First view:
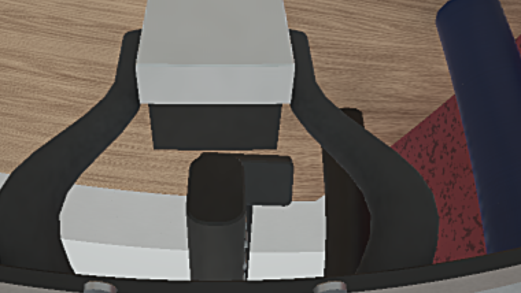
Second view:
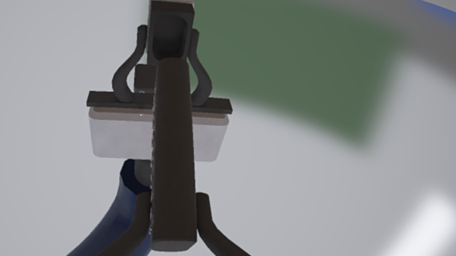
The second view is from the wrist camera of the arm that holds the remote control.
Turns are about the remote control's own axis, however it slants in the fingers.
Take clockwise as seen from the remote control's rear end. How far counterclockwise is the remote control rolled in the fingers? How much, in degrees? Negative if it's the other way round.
-7

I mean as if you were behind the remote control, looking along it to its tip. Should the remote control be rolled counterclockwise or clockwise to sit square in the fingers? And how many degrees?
Counterclockwise, 7 degrees

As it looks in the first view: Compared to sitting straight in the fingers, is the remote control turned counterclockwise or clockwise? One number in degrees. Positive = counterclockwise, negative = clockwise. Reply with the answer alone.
7
